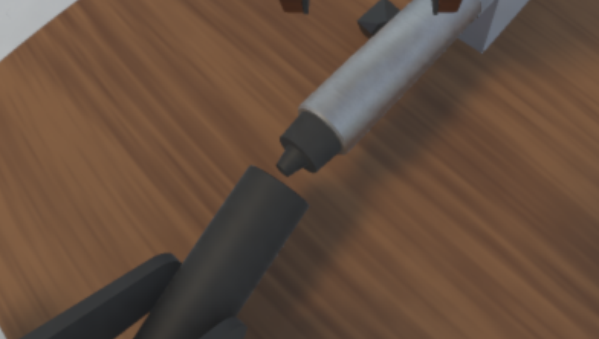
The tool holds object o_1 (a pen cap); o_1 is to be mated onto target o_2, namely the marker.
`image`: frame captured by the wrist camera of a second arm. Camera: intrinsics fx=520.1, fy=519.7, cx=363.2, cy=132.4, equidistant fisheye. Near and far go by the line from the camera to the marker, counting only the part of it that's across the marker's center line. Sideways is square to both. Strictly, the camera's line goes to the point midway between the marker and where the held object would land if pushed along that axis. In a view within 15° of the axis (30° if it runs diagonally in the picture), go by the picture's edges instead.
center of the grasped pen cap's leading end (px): x=279, y=185

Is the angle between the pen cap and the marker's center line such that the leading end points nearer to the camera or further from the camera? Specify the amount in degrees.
nearer, 4 degrees

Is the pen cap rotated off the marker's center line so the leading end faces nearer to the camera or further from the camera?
nearer

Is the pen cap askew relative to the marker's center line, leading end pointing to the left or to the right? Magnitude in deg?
left, 10 degrees

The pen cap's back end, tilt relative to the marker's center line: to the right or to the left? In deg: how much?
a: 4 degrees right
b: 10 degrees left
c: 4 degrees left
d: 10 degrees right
d
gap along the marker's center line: 2 mm
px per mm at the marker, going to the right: 4.3
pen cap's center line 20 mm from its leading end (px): x=233, y=254
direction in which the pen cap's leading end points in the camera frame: [0.53, -0.80, 0.29]
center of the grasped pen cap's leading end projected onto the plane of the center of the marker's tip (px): x=284, y=180
